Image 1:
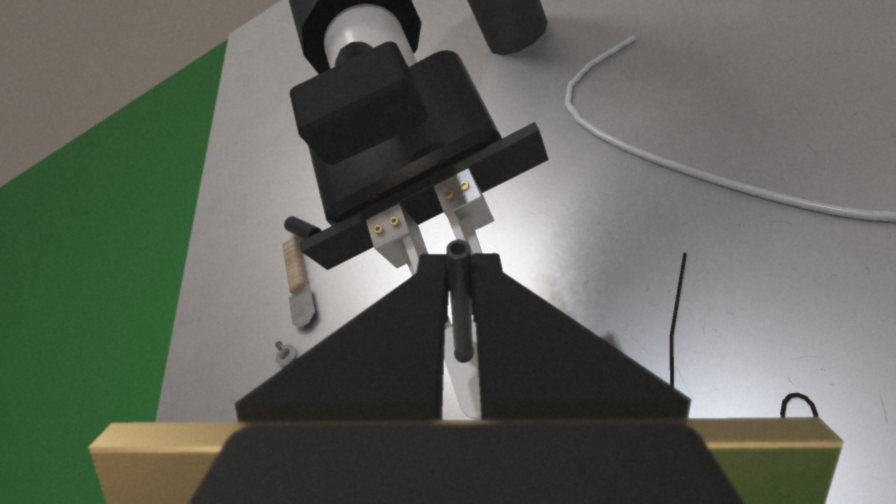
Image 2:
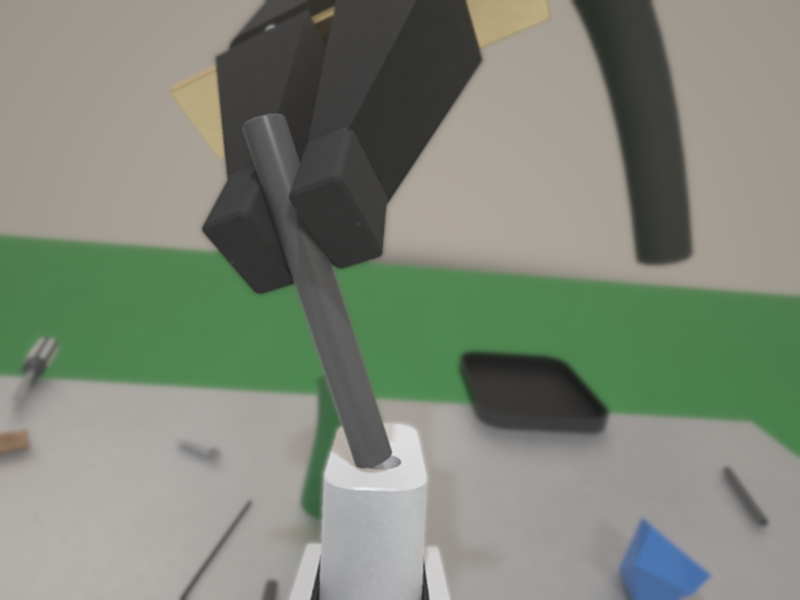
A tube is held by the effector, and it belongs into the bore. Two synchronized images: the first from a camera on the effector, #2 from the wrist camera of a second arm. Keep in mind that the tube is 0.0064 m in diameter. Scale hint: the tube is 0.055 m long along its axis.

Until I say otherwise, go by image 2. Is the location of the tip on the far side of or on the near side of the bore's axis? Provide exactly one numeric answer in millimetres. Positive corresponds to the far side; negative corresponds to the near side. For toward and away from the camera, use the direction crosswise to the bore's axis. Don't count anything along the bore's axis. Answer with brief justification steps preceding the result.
Image 2: tip at (373, 457), bore at (379, 461)
Image 1: tip at (463, 343), bore at (463, 352)
Let g be the gap along the axis, d the offset away from image 2's camera, and s the offset to the right in image 2
s ≈ -1.1 mm
In image 2 it looks 0.5 mm out along the axis: 0.93 g + 0.36 d = 0.5
In image 1 it looks 2.0 mm out along the axis: 0.39 g - 0.79 d + 0.48 s = 2.0
Solving: g = 1.5 mm, d = -2.5 mm
So: -2.5
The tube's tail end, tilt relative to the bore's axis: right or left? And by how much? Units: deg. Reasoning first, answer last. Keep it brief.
Tip at (373, 457)
50 mm back along its center line: (273, 152)
If it were straight, that would be at (386, 145)
The difference has a component of 109.6 px left
At about 6.58 px/mm, that's 109.6 / 6.58 = 16.7 mm
Its tail end leans asin(16.7 / 50) = 20° that way, so its tip points right
So: Left, 20 deg
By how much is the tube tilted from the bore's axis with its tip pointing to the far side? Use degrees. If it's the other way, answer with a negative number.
5
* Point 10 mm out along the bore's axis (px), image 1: (454, 345)
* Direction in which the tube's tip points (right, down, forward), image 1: [0.04, 0.59, 0.81]
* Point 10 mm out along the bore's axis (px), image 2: (382, 401)
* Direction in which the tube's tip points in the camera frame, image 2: [0.29, 0.95, 0.14]
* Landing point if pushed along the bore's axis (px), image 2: (373, 466)
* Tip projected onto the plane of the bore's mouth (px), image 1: (464, 344)
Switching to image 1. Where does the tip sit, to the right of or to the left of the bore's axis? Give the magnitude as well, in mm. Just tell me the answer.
Right, 0.2 mm
